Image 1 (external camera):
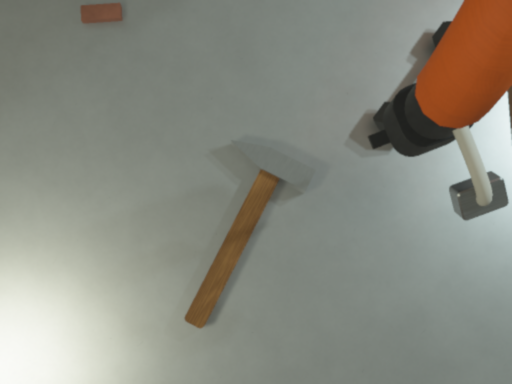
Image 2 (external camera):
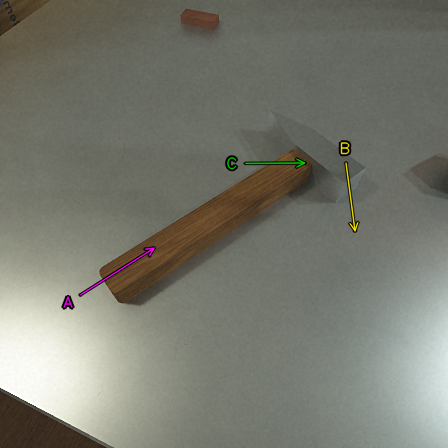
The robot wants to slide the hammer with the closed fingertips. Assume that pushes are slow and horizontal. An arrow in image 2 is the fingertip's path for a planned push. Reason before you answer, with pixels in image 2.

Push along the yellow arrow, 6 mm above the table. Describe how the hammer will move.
Center of mass: (304, 163)
Path: (345, 162) to (354, 230)
Looking along the push, its line passes 44 mm left of the center of mass.
Pushing on the left turns it clockwise.
Answer: It slides, and turns clockwise by about 20° (seen from above).
